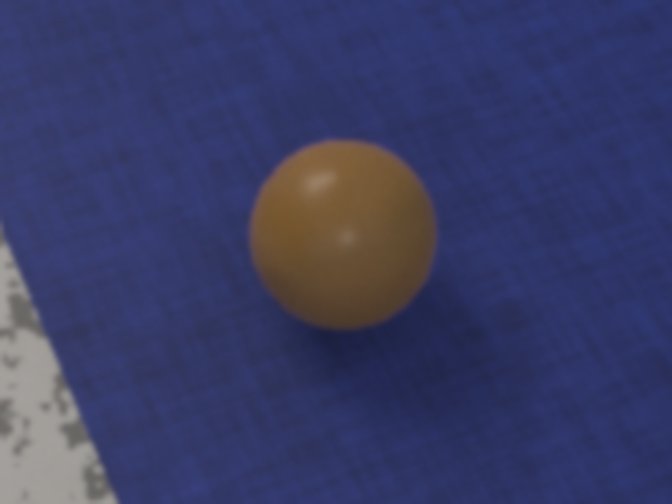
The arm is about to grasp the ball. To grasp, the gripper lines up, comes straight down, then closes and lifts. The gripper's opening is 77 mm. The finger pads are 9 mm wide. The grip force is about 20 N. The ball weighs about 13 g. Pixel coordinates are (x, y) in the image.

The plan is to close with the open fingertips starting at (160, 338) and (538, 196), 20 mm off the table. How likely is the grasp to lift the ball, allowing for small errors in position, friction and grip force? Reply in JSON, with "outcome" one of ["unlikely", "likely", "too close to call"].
{"outcome": "likely"}
